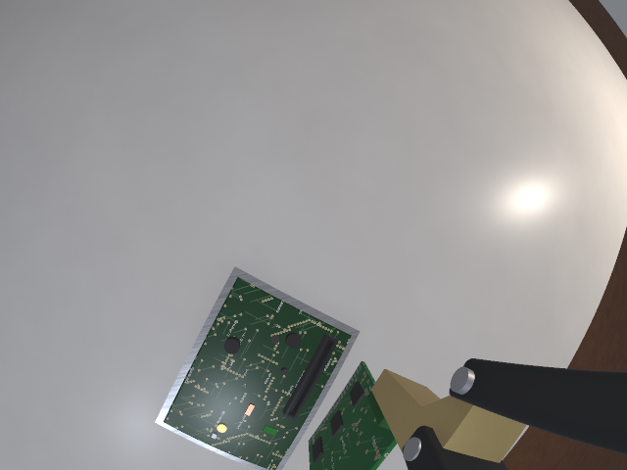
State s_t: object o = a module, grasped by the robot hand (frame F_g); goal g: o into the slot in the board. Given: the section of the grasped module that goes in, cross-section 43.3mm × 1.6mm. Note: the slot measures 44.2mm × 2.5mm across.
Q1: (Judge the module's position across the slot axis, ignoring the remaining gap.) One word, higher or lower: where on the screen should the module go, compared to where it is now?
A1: higher
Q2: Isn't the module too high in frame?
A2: No
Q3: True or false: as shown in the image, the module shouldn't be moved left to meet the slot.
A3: False
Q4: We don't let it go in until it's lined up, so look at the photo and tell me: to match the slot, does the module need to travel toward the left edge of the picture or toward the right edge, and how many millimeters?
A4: Toward the left edge, 3.6 mm
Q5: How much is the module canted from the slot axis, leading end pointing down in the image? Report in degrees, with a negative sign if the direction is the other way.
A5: -8
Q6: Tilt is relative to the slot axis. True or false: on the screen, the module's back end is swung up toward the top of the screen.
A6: False
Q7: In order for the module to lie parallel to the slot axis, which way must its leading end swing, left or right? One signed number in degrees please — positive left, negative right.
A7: 9
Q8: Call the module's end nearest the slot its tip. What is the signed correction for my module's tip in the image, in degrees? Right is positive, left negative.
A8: -9°
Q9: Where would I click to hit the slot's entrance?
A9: [311, 379]
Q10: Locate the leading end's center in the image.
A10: [335, 404]
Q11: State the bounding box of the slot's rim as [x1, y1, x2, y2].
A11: [288, 340, 333, 416]
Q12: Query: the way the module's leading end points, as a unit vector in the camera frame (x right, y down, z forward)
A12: [0.00, 0.00, 1.00]
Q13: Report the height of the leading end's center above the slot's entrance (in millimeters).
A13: 34.1
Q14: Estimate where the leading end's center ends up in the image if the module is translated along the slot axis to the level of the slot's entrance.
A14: [318, 380]
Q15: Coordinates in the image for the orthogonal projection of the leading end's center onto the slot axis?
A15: [327, 402]
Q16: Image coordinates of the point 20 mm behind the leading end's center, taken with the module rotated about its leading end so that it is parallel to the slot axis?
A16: [350, 423]
